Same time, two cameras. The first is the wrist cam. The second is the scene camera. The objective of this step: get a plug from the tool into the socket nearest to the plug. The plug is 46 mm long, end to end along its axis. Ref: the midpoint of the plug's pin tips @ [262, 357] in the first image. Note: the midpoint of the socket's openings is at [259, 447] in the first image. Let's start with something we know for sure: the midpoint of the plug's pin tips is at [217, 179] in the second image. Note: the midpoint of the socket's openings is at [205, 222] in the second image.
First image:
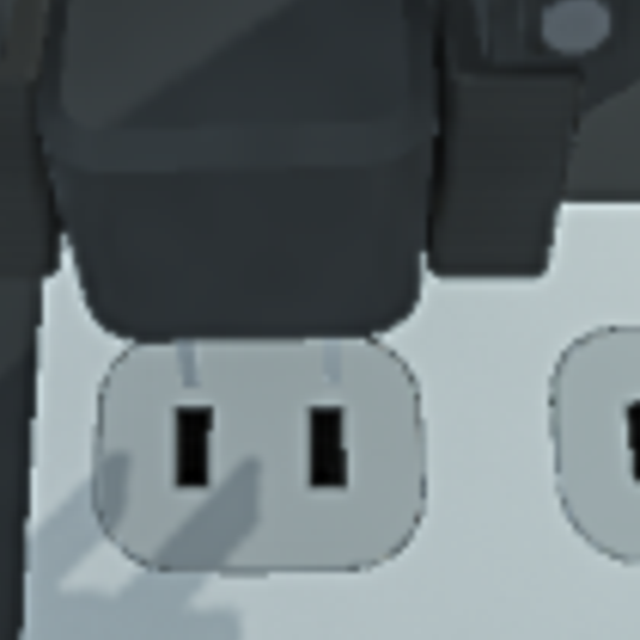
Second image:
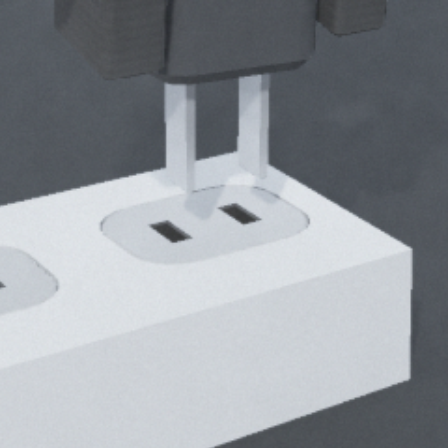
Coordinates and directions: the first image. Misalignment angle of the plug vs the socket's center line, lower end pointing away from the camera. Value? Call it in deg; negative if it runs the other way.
-1
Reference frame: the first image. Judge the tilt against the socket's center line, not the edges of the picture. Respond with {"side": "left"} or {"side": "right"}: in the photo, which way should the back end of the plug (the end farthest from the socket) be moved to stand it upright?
{"side": "right"}
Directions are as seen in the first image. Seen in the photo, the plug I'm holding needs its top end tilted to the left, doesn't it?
No
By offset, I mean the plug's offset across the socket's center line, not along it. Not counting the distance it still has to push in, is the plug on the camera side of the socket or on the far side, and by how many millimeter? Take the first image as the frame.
On the far side, 5 mm.
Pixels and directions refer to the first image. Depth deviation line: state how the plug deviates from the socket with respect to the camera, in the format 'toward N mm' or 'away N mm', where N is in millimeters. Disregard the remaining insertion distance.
away 5 mm
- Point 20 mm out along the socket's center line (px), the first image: [261, 354]
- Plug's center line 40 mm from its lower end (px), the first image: [238, 94]
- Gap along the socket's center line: 9 mm
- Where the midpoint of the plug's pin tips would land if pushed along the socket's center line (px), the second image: [220, 233]
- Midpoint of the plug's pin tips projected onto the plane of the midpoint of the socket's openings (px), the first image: [261, 398]
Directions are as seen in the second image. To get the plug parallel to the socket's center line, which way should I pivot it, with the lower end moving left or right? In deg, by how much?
Right, 3 deg
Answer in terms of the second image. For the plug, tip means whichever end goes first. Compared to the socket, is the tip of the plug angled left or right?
Left.
